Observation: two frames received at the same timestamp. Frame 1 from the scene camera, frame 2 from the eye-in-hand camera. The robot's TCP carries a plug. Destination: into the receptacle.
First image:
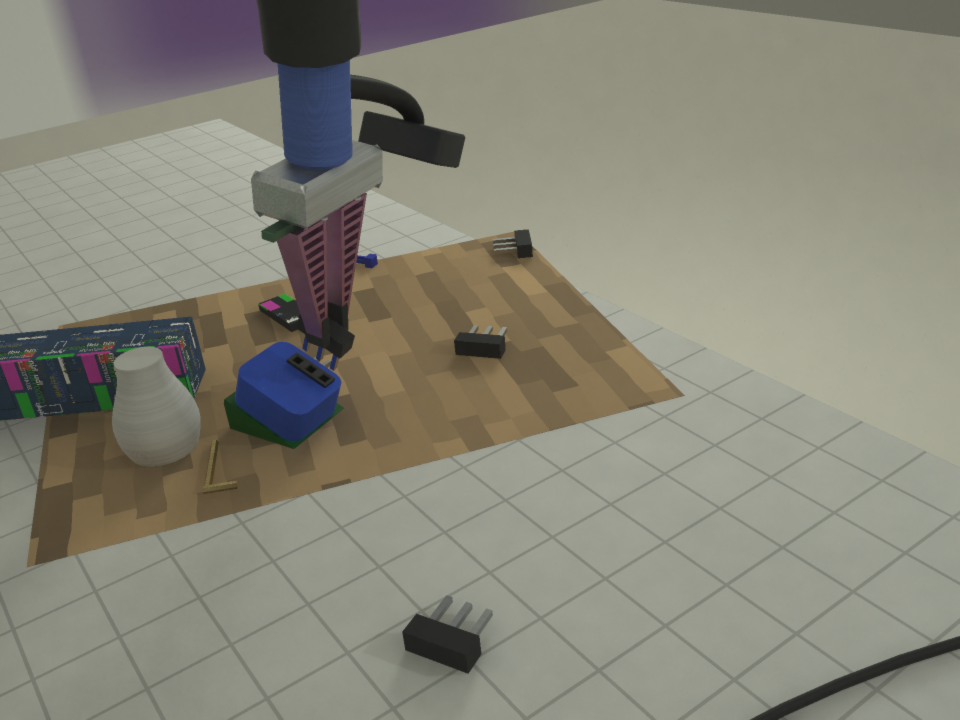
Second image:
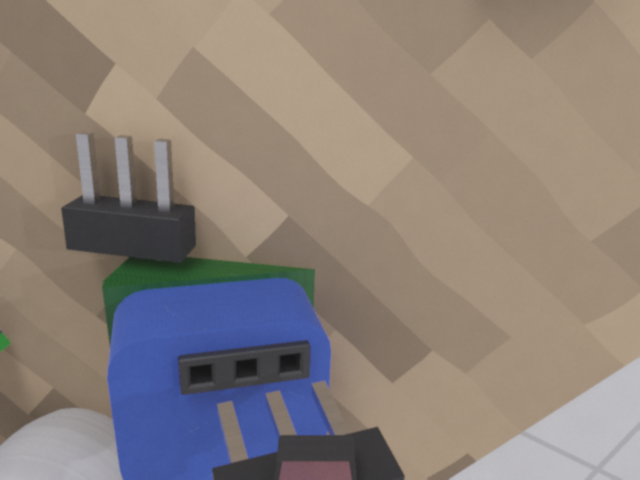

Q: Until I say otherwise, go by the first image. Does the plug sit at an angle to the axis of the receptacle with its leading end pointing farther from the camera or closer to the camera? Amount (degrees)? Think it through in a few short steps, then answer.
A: If it were straight, the plug would be seen about 47° from end-on
It's seen about 39° from end-on
Its tail end leans 47 - 39 = 8° closer to the camera, so its leading end points farther from the camera
Answer: 8 degrees farther
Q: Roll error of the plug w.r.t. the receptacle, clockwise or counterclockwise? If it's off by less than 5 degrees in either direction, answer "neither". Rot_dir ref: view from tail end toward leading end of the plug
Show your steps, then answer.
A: Across its leading end, its midline runs from (303, 347) to (335, 369)
Matched to the receptacle, that would run from (304, 347) to (334, 369)
So it's rolled about 2° counterclockwise
Answer: neither
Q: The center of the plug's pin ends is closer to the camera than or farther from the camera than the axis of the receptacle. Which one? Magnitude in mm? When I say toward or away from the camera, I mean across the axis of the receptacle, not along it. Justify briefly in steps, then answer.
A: The first image: leading end at (319, 358), receptacle at (311, 368)
The second image: leading end at (272, 397), receptacle at (246, 370)
Let g be the gap along the axis, d the offset away from the first image's camera, and s the offset to the right in the first image
s ≈ 4.1 mm
In the first image it looks 8.0 mm out along the axis: 0.72 g + 0.69 d = 8.0
In the second image it looks 8.1 mm out along the axis: 0.59 g - 0.75 d - 0.29 s = 8.1
Solving: g = 13.1 mm, d = -2.1 mm
Answer: 2.1 mm closer
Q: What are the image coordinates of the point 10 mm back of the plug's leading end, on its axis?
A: (321, 349)
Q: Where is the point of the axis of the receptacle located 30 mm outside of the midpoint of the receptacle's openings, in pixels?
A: (317, 337)
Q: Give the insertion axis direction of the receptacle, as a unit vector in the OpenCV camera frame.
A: [-0.26, 0.72, 0.64]
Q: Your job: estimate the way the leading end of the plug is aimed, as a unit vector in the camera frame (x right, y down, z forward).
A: [-0.27, 0.63, 0.73]
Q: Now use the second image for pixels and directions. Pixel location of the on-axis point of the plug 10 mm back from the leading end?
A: (283, 426)
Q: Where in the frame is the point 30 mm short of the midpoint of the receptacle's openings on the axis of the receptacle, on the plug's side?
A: (266, 449)
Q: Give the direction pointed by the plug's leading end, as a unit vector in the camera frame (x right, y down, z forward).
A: [-0.32, -0.47, 0.82]
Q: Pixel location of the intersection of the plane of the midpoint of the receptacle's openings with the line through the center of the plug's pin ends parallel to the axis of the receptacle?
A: (263, 366)
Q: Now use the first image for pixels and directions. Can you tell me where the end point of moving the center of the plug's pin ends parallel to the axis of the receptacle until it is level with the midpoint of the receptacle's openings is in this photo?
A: (316, 371)
